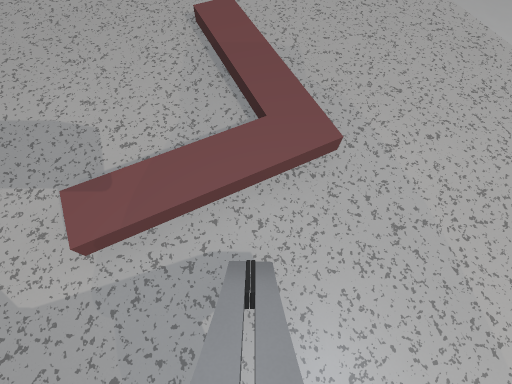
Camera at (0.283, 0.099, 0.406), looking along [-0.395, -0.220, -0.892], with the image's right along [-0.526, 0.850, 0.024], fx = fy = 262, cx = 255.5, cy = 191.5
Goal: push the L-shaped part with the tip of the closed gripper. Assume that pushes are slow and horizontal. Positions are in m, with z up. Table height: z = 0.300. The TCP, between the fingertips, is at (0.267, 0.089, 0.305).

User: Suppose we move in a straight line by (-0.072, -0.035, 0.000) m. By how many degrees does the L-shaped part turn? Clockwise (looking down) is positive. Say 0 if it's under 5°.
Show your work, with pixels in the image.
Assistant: The push goes from (250, 267) to (267, 109).
In the image, it goes mostly up.
The center of mass is at (230, 108).
The push's line passes right of the center of mass.
Pushing up, right of the center of mass, turns it counterclockwise.
Answer: -8
